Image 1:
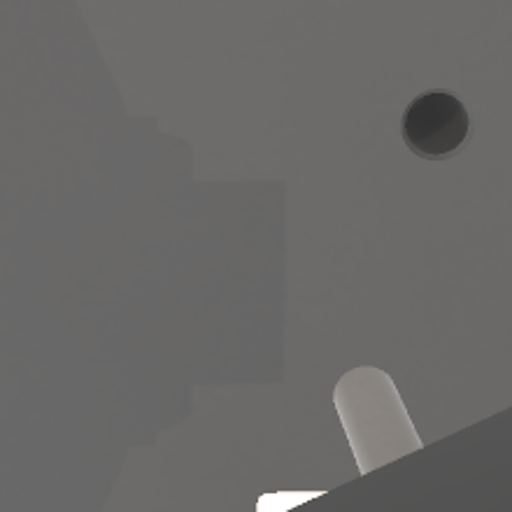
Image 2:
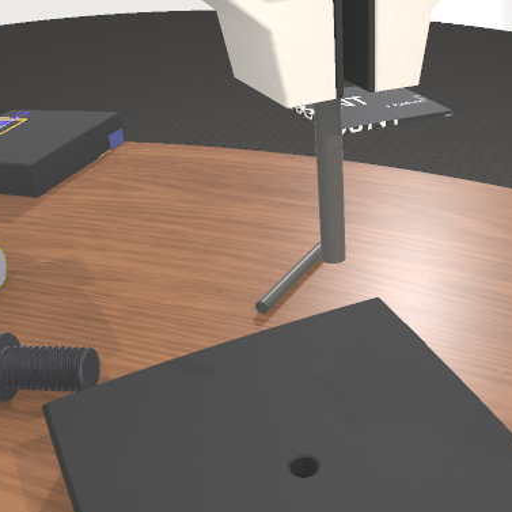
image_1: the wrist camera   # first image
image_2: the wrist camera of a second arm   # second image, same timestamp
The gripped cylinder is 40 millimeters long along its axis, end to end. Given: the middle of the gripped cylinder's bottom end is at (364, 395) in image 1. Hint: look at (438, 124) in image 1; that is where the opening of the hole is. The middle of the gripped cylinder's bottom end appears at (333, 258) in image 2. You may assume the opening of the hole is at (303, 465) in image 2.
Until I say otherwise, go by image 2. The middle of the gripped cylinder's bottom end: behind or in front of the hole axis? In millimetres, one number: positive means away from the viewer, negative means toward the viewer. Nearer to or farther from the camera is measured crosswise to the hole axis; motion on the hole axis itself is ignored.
15

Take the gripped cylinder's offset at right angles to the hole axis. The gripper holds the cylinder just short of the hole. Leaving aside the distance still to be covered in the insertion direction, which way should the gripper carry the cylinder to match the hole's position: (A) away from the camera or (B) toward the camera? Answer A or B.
B
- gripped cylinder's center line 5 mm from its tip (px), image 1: (378, 426)
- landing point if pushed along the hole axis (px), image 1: (290, 240)
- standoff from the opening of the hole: 36 mm

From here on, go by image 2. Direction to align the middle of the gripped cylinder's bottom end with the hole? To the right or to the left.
left

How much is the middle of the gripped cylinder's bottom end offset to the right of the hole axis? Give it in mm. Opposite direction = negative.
7
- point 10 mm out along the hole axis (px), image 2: (301, 427)
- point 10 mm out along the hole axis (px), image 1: (464, 153)

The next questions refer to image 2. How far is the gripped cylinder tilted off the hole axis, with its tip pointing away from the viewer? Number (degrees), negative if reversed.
-2.3

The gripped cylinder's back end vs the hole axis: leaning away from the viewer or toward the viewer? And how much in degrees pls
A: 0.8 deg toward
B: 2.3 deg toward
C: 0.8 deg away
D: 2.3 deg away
D
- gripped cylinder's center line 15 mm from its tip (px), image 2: (330, 178)
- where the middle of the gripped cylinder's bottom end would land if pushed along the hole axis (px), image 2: (335, 413)

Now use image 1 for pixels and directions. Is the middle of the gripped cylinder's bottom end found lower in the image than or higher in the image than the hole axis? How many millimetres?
lower, 10 mm
